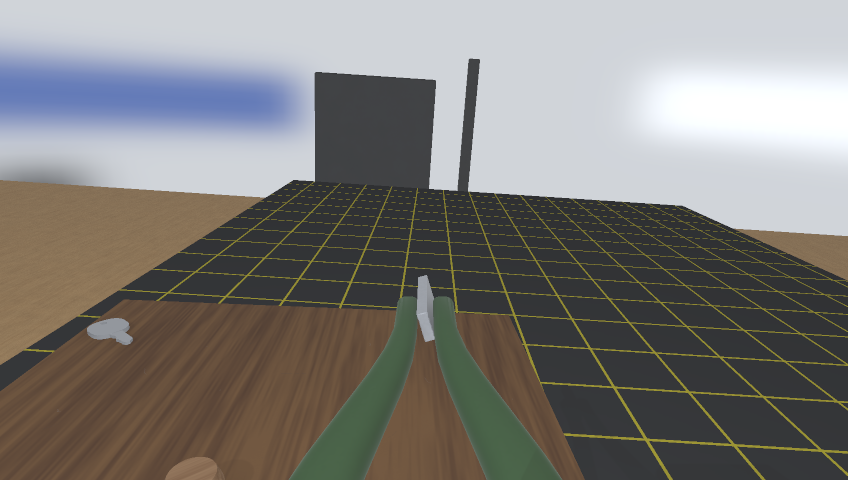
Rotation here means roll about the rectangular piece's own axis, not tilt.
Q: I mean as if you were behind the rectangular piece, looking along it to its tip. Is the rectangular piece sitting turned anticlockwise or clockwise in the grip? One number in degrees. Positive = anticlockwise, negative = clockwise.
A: 16.1
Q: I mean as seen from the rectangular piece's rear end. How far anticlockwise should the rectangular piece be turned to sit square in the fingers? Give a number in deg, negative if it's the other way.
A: -16.1
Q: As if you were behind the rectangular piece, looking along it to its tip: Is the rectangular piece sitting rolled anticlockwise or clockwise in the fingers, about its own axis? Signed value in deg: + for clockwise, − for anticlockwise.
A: -16.1
